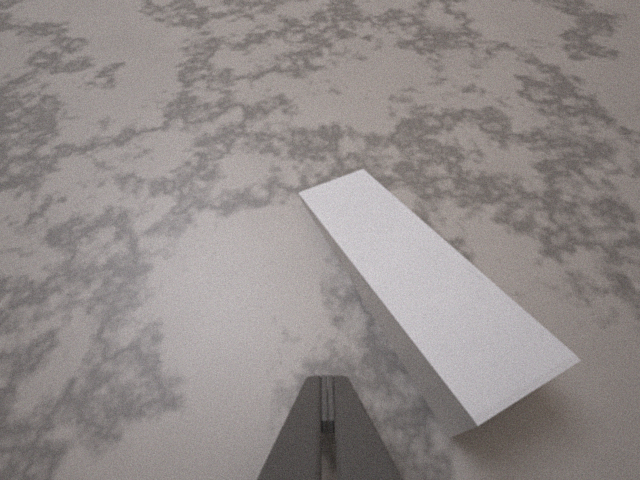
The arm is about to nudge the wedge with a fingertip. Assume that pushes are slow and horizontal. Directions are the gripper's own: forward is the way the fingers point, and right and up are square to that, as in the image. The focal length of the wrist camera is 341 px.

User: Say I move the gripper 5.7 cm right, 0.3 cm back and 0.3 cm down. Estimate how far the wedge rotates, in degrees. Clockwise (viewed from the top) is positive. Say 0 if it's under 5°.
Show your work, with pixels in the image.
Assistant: The push goes from (327, 380) to (498, 392).
In the image, it goes mostly right.
The center of mass is at (421, 292). Projected to the push's height, it's at (419, 296).
The push's line passes below the center of mass.
Pushing right, below the center of mass, turns it counterclockwise.
Answer: -23
